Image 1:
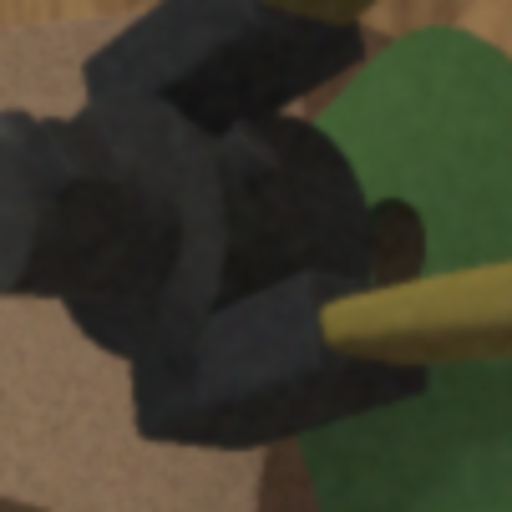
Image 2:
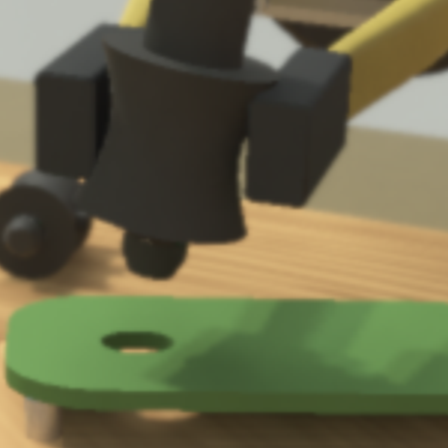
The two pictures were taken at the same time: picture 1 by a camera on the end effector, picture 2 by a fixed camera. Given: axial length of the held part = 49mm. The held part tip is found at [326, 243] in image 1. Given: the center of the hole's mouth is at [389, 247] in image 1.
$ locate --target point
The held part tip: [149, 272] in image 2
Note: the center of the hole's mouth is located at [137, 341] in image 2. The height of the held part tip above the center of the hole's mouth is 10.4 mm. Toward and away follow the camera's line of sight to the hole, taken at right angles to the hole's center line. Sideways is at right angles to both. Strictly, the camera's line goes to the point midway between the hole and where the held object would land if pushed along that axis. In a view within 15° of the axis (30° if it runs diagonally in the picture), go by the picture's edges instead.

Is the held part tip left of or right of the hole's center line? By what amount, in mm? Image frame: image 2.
1.5 mm right
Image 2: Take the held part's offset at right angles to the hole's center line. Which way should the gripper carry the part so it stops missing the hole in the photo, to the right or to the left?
It should carry it to the left.
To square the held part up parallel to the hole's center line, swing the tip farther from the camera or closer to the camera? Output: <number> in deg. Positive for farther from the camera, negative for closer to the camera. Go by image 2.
-2
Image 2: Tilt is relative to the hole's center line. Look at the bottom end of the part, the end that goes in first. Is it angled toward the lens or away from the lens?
away
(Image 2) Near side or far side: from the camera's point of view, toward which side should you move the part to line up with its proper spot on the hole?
Far side
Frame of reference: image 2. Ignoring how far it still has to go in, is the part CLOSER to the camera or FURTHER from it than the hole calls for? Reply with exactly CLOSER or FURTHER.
CLOSER
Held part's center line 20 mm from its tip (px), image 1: [202, 230]
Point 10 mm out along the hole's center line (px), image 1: [331, 225]
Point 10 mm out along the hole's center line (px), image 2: [138, 272]
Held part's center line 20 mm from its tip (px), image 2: [177, 131]
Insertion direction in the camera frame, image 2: [-0.05, 0.92, 0.39]
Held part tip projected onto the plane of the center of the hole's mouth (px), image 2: [148, 344]
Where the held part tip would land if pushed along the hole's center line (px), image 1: [387, 265]
